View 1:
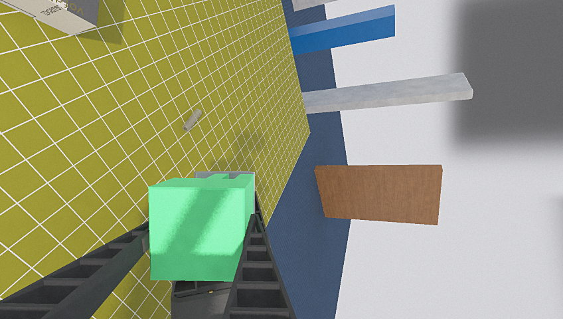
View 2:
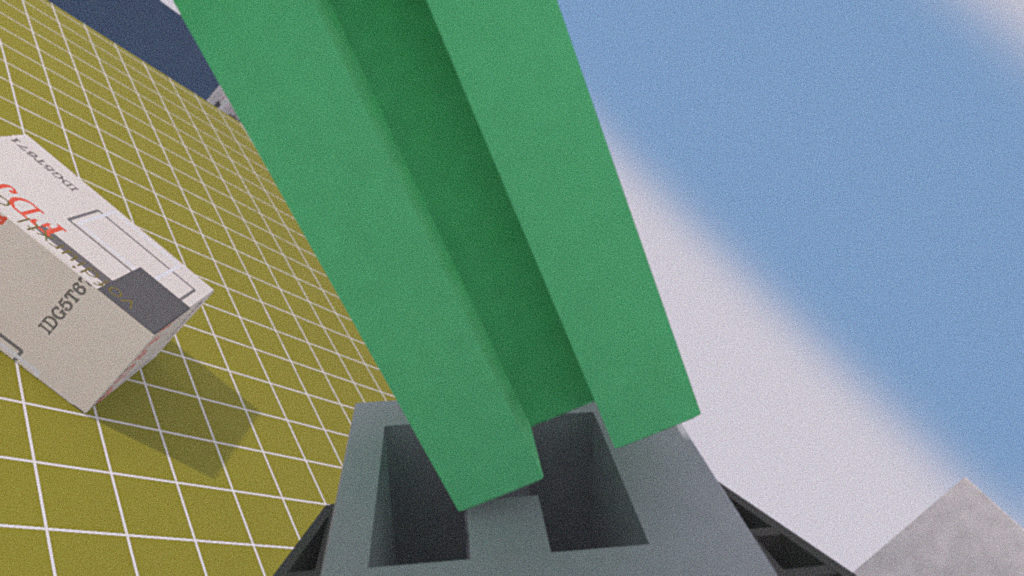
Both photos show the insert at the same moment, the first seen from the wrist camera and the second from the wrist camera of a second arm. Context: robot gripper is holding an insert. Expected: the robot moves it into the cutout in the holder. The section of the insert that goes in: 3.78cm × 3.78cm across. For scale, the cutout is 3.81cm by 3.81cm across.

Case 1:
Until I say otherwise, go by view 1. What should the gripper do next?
Swing the insert's back end 21.1° to the right and 4.7° toward the top of the picture, pivoting on its leading end. Shift the insert 11.1 mm to the left and 9.4 mm toward the bottom of the picture. Then guide it straight in.

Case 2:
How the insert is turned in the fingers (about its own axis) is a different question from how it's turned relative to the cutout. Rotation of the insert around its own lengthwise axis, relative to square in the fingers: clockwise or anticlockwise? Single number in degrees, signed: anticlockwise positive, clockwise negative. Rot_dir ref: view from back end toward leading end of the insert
0.0
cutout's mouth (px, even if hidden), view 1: [222, 201]
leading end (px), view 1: [234, 192]
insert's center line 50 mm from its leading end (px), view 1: [223, 205]
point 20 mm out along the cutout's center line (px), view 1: [225, 204]
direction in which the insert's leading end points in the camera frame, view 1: [0.01, -0.08, 1.00]
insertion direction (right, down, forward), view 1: [-0.36, 0.01, 0.93]
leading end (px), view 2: [559, 399]
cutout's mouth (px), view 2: [499, 477]
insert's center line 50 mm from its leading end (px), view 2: [436, 125]
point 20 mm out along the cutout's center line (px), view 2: [495, 361]
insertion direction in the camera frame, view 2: [0.02, 0.95, 0.33]
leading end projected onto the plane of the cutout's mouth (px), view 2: [559, 441]
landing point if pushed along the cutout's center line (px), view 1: [233, 191]
